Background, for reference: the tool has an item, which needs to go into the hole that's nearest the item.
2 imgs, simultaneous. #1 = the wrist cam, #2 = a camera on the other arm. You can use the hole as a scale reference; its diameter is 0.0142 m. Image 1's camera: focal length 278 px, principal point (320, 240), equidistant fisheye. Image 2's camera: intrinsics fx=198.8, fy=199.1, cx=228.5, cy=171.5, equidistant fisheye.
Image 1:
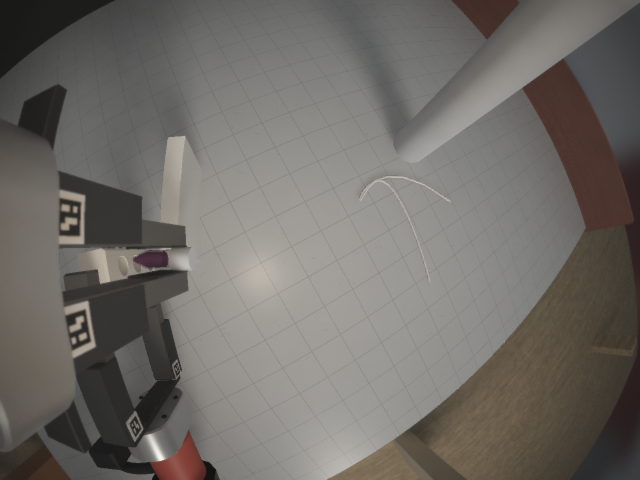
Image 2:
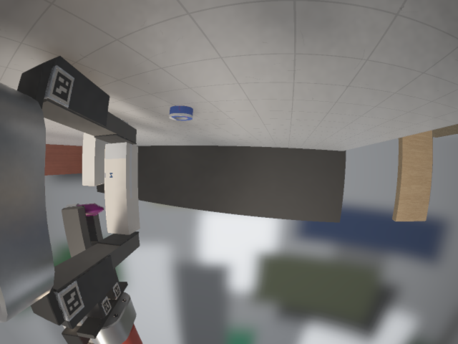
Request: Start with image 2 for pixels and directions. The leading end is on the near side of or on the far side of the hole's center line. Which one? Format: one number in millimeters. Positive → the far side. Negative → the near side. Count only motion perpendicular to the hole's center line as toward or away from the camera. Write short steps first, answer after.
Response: Image 2: leading end at (103, 208), hole at (111, 206)
Image 1: leading end at (133, 259), hole at (123, 265)
Let g be the gap along the axis, d the offset away from image 2's camera, and s the offset downward in image 2
s ≈ 3.1 mm
In image 2 it looks 8.3 mm out along the axis: 0.84 g - 0.54 d = 8.3
In image 1 it looks -2.9 mm across the axis (down is positive): -0.99 d + 0.12 s = -2.9
Solving: g = 12.0 mm, d = 3.3 mm
Answer: 3.3
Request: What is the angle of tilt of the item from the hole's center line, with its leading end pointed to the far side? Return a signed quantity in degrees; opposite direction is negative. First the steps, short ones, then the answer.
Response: Leading end at (103, 208)
20 mm back along its center line: (88, 209)
If it were straight, that would be at (89, 207)
The difference has a component of 1.4 px to the near side
At about 0.54 px/mm, that's 1.4 / 0.54 = 2.6 mm
Its back end leans asin(2.6 / 20) = 7° that way, so its leading end points to the far side
Answer: 7
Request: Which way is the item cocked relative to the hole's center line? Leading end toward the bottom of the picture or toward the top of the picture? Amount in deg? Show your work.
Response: Leading end at (103, 208)
20 mm back along its center line: (88, 209)
If it were straight, that would be at (89, 207)
The difference has a component of 2.2 px toward the bottom of the picture
At about 0.93 px/mm, that's 2.2 / 0.93 = 2.4 mm
Its back end leans asin(2.4 / 20) = 7° that way, so its leading end points toward the top of the picture
Answer: 7 deg up
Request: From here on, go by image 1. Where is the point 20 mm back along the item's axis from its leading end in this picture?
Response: (156, 259)
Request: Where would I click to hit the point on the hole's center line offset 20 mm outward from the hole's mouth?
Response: (145, 261)
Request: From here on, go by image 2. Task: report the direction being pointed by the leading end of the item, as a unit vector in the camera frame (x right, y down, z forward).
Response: [0.98, -0.11, 0.17]
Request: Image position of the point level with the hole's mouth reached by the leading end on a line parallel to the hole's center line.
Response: (112, 209)
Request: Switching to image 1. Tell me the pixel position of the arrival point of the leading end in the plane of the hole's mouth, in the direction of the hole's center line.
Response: (120, 262)
